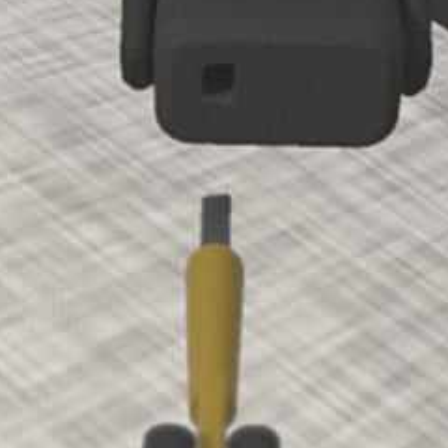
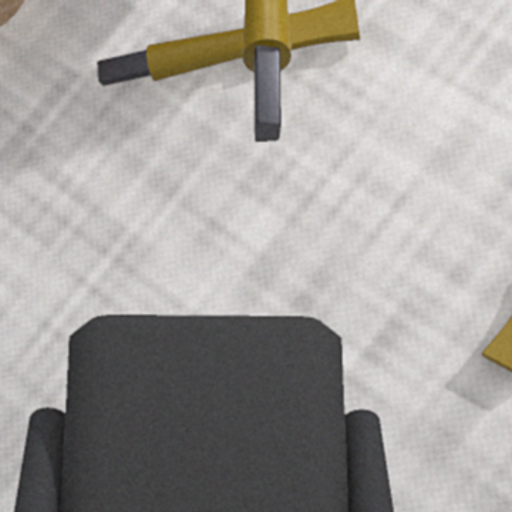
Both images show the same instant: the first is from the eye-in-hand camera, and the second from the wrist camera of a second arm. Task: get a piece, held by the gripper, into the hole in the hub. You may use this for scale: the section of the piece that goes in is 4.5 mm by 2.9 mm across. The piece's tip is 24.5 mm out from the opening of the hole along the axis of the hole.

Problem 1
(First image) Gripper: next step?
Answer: It's lined up and straight, so slide it straight in.
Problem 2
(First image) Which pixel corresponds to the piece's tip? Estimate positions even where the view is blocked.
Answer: (216, 210)
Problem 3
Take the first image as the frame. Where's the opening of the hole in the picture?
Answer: (218, 82)
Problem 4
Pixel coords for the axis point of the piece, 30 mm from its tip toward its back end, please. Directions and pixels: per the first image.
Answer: (212, 417)
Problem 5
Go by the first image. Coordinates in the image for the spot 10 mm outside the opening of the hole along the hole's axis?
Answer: (217, 131)
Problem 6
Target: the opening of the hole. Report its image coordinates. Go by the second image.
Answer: (270, 334)
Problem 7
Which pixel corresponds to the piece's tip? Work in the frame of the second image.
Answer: (267, 132)
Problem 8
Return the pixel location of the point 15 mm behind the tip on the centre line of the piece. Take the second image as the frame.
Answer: (266, 21)
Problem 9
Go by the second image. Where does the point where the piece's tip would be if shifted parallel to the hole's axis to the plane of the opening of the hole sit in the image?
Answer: (270, 333)
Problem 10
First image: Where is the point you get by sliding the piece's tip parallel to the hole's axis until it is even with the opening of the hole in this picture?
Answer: (218, 82)
